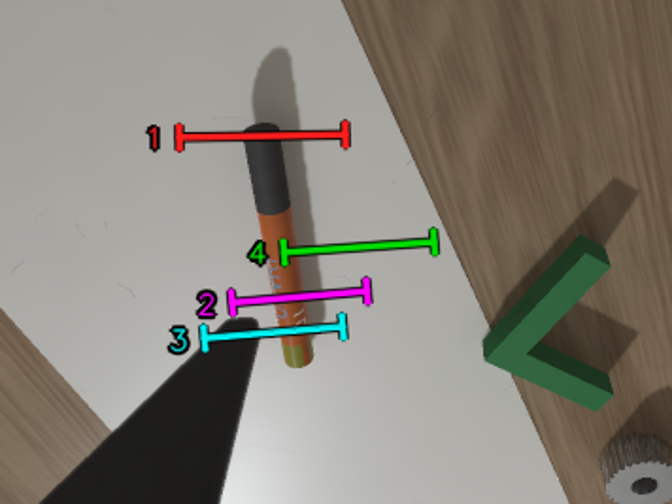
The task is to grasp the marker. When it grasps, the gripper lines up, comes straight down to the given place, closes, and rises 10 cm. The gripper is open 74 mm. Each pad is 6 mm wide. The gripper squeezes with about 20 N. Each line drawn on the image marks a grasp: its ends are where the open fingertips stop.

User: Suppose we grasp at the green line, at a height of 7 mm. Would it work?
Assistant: No.
